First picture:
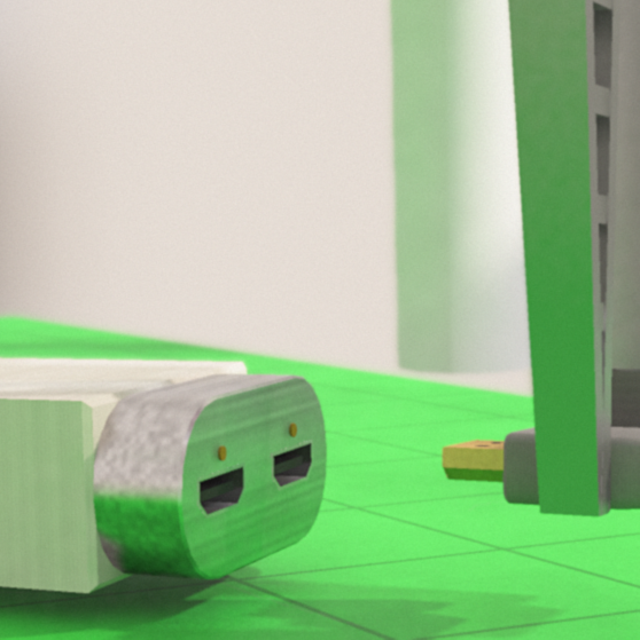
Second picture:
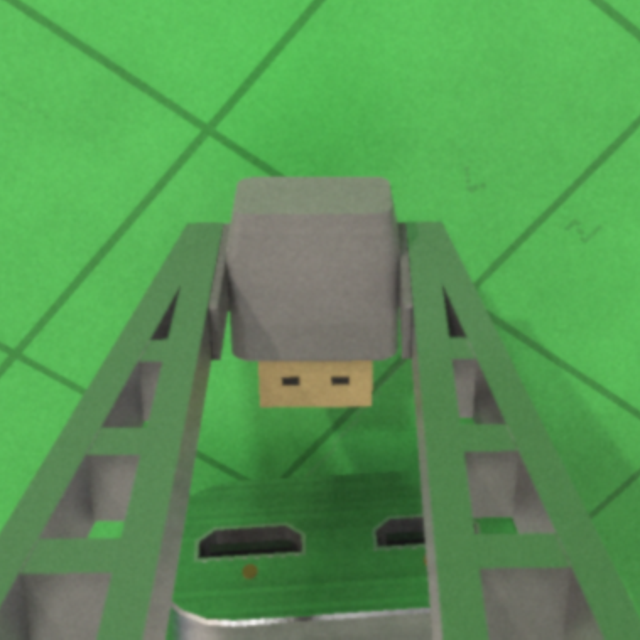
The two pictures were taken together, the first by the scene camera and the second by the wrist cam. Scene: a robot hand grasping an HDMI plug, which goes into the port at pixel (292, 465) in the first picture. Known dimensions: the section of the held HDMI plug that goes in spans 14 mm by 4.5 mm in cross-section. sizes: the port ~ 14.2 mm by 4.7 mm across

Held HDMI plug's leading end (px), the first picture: (458, 459)
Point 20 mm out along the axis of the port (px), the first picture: (425, 471)
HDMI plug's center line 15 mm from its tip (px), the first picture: (569, 465)
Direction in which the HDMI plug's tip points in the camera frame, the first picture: [-0.87, -0.01, 0.49]
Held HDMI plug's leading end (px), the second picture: (316, 395)
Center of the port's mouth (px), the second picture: (250, 541)
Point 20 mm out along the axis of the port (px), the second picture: (244, 430)
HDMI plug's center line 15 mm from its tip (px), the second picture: (314, 298)
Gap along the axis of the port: 27.9 mm
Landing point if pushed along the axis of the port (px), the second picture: (319, 556)
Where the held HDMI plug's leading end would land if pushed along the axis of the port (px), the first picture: (266, 452)
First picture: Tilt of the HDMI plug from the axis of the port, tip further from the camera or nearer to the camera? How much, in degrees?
0°
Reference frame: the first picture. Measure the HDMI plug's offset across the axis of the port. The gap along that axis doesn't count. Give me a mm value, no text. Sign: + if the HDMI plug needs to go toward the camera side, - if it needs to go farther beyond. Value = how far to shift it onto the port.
-9.8
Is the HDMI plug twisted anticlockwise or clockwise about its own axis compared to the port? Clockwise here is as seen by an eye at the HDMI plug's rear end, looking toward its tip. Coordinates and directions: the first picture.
Clockwise
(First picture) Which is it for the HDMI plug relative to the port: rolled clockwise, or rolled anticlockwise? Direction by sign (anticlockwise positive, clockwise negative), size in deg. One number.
-4
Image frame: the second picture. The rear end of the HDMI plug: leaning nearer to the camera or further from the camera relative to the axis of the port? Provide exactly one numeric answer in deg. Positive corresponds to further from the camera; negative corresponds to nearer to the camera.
0
